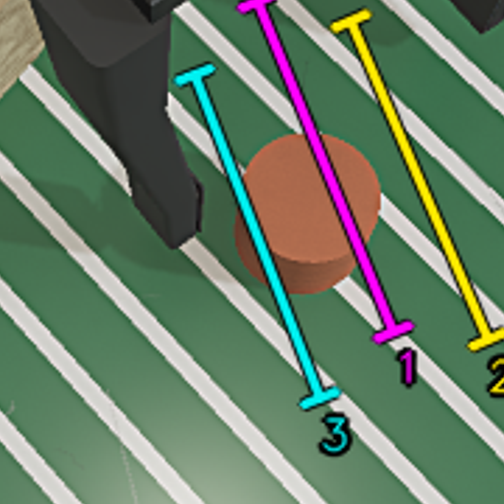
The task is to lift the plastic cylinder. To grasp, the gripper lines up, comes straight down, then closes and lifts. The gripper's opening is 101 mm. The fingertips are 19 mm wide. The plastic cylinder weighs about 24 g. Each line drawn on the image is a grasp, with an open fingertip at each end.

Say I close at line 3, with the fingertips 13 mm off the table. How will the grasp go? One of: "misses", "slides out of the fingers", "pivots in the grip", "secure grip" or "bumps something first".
secure grip
